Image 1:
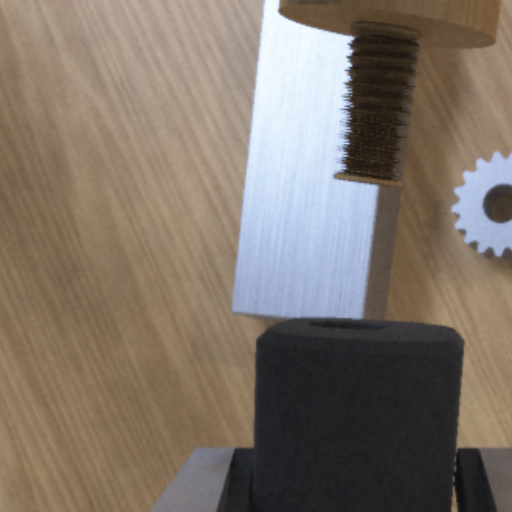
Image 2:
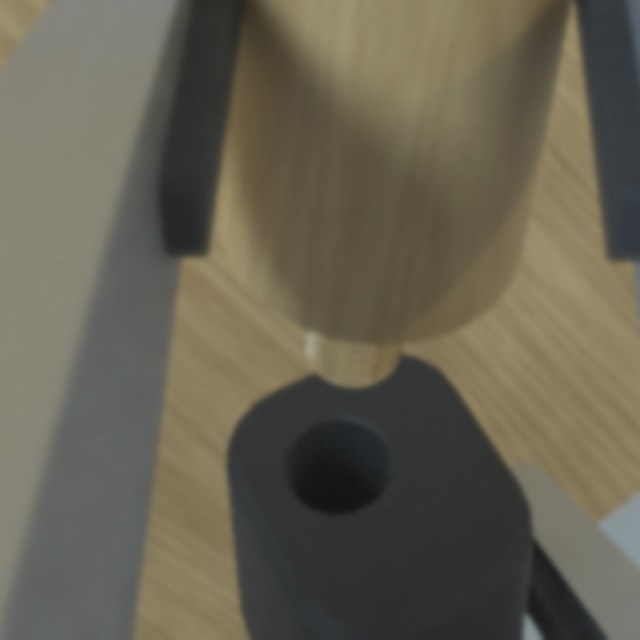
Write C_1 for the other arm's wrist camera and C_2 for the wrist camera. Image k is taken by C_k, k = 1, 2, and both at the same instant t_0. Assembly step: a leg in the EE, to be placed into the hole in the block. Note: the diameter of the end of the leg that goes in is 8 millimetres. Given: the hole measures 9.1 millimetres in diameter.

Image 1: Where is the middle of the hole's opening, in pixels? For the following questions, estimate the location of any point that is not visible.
(349, 325)
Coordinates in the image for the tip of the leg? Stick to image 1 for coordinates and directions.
(367, 183)
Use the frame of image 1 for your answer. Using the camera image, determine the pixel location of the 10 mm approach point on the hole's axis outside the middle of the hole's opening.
(353, 234)
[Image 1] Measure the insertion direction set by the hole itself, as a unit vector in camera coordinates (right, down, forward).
[-0.05, 0.97, 0.24]
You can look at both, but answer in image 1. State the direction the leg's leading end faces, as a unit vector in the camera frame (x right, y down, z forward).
[-0.13, 0.94, 0.31]
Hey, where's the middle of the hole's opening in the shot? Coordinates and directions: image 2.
(338, 464)
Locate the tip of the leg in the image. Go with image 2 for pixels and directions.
(352, 347)
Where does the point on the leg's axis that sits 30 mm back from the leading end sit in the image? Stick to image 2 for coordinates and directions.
(394, 76)
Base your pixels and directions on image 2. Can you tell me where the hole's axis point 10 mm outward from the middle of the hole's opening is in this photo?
(336, 391)
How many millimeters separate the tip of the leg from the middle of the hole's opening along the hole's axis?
15.5 mm
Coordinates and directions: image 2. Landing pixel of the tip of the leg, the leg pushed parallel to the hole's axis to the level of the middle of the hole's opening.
(355, 463)
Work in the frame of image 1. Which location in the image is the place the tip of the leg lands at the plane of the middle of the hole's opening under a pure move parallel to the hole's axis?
(359, 326)
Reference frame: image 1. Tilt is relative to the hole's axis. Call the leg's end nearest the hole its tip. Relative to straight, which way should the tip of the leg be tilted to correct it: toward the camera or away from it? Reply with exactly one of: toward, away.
toward
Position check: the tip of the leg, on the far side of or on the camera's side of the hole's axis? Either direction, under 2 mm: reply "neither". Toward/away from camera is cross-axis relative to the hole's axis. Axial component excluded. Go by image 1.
neither
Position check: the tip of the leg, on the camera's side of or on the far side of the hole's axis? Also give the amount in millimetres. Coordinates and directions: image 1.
Camera's side, 0.7 mm
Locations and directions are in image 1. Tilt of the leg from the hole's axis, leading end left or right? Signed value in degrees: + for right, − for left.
-4.7
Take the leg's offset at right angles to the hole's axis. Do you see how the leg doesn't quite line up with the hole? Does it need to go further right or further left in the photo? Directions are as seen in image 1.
It needs to go further left.
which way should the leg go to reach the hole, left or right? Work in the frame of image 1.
left
